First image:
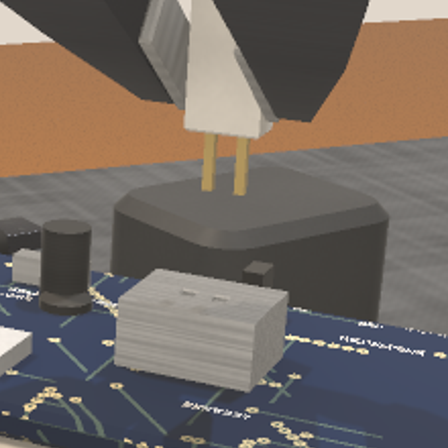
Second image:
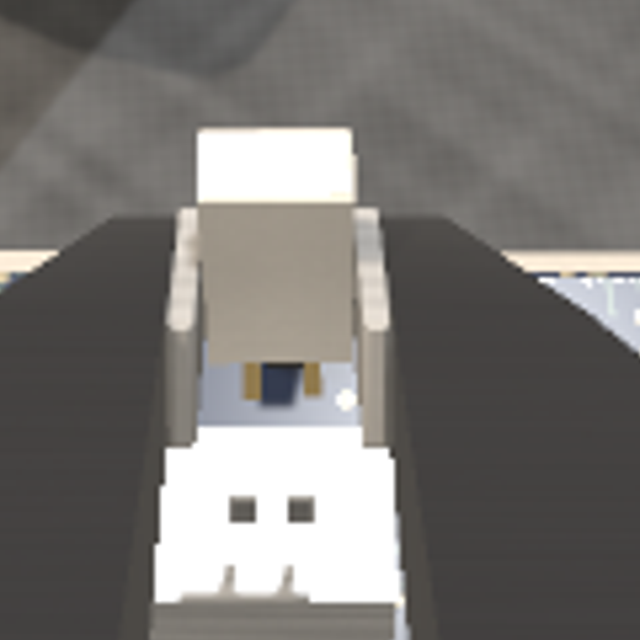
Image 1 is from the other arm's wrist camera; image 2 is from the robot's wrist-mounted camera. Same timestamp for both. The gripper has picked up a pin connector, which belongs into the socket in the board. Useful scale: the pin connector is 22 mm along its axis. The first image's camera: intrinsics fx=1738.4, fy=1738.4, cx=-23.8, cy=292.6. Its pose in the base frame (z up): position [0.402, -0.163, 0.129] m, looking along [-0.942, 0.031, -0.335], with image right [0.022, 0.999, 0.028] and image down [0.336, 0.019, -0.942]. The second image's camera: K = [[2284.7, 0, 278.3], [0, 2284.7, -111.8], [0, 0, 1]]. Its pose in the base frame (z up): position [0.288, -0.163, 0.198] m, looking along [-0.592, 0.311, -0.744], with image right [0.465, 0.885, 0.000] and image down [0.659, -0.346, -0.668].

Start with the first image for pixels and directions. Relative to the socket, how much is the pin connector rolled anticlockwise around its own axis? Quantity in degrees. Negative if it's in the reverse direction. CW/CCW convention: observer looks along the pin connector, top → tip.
0

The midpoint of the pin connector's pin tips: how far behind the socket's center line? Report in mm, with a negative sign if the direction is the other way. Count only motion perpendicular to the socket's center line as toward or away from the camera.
+1.8

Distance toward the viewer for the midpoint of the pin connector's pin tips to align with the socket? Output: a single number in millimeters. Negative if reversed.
+1.8

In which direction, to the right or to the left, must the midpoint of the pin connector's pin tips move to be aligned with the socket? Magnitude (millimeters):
1.2 mm left

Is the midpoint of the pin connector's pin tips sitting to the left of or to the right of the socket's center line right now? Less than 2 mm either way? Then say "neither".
neither
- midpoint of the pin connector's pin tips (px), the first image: (223, 191)
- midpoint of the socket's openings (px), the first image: (204, 295)
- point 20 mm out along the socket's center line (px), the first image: (218, 110)
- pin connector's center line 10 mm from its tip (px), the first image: (230, 97)
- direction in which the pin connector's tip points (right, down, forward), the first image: [-0.02, 0.95, 0.31]
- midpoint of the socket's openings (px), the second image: (272, 511)
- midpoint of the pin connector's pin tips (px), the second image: (282, 390)
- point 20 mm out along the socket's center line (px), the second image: (271, 341)
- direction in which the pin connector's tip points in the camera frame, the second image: [0.02, 0.68, 0.73]
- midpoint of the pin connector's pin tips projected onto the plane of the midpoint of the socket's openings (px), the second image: (282, 479)
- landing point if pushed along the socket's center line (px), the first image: (216, 290)
